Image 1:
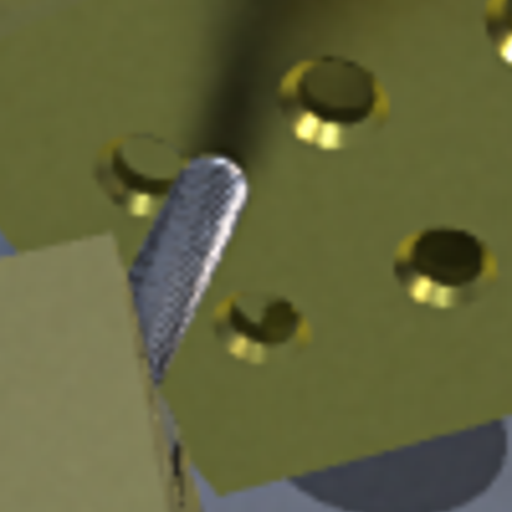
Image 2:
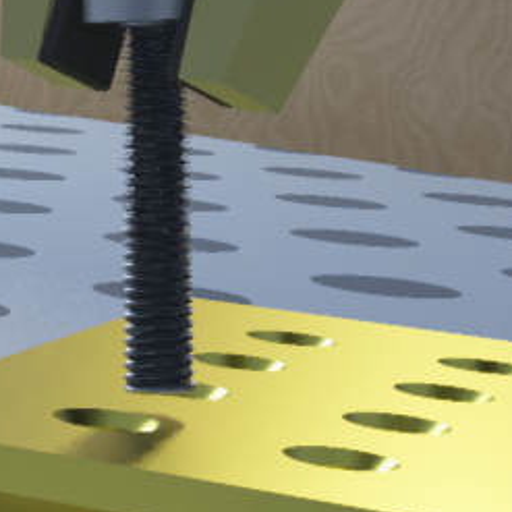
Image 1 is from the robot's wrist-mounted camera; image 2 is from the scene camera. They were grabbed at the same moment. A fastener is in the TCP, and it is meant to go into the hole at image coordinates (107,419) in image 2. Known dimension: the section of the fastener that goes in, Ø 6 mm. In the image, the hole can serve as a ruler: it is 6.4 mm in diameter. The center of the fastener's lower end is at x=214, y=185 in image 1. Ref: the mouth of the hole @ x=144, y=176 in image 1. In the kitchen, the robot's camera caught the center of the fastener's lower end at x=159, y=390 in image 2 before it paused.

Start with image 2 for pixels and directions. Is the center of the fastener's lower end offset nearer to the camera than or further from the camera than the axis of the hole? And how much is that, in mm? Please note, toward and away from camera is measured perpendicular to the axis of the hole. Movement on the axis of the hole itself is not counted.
further, 5 mm
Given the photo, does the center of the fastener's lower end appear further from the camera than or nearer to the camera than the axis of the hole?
further
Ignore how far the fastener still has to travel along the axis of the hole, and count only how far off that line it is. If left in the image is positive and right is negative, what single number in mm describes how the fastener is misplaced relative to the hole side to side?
-4 mm
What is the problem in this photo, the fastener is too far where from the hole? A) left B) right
B
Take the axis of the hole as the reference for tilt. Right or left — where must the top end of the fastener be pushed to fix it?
It must be pushed to the right.
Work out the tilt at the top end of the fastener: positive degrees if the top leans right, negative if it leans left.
-6.2°
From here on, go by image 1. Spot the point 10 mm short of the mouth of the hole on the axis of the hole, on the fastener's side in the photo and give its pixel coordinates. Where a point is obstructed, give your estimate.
x=114, y=254
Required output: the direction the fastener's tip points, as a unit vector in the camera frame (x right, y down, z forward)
[0.32, -0.50, 0.81]
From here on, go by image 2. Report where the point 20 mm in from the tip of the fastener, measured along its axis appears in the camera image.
x=156, y=145
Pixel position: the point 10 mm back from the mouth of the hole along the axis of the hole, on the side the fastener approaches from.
x=119, y=296
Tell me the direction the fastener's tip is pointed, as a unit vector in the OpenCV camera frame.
[0.03, 1.00, 0.08]
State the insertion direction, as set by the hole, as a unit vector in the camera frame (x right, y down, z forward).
[-0.07, 0.99, 0.15]
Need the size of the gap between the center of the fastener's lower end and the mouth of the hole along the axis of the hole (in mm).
2 mm
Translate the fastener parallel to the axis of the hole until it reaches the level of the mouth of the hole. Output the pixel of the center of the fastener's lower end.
x=157, y=412
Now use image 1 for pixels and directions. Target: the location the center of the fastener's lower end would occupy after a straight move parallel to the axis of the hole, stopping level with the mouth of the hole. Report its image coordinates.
x=219, y=171
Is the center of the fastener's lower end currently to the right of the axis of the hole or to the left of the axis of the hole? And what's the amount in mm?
right, 6 mm
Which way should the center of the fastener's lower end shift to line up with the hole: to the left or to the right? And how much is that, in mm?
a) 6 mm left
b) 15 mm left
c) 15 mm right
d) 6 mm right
a
